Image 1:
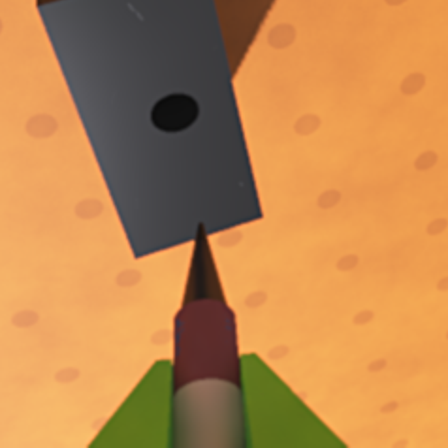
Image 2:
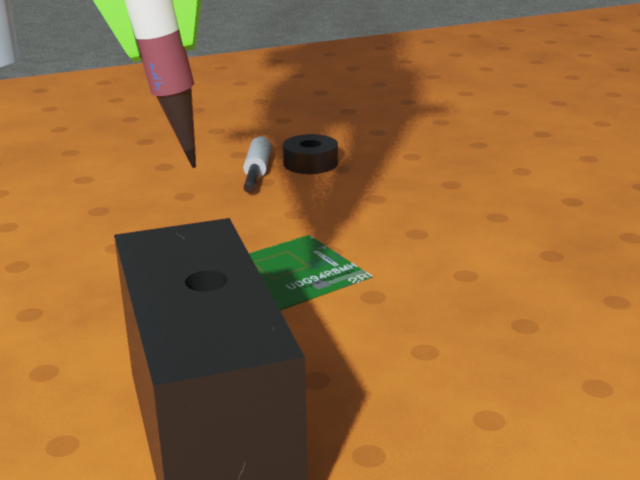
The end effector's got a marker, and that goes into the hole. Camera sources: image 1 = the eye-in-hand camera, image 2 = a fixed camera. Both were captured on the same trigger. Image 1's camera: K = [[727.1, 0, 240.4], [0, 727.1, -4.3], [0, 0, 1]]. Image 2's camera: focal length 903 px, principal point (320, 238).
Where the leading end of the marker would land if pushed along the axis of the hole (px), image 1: (172, 116)
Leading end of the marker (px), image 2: (194, 167)
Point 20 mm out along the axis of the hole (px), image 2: (201, 225)
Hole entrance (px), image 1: (175, 113)
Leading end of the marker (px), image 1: (200, 224)
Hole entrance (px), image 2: (206, 280)
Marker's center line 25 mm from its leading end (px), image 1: (204, 317)

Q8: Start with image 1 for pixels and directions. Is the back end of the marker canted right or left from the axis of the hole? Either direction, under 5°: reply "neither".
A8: Left

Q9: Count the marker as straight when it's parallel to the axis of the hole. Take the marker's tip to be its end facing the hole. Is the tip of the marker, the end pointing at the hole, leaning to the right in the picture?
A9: Yes
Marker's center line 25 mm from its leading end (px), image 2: (173, 90)
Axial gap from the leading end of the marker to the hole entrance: 40.4 mm
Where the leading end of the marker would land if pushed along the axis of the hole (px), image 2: (203, 282)
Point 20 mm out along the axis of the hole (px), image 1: (188, 161)
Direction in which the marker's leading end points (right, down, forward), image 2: [0.18, 0.87, 0.45]

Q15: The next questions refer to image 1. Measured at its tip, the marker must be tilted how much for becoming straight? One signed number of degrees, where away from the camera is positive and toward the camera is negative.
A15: -2°

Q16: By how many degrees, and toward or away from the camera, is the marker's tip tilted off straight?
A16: 2 degrees, away from the camera.
